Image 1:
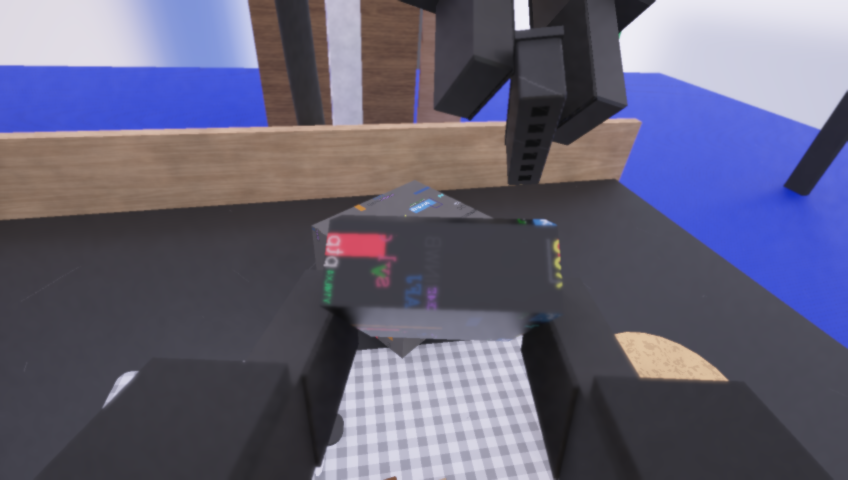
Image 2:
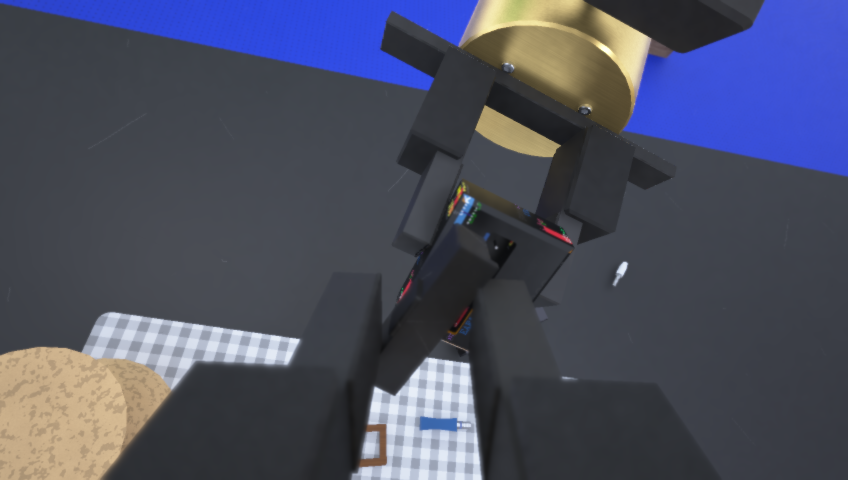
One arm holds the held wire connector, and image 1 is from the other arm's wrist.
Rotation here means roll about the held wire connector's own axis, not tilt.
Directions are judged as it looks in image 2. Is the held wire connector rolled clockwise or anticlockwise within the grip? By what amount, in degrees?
30° clockwise

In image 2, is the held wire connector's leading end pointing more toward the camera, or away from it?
Away
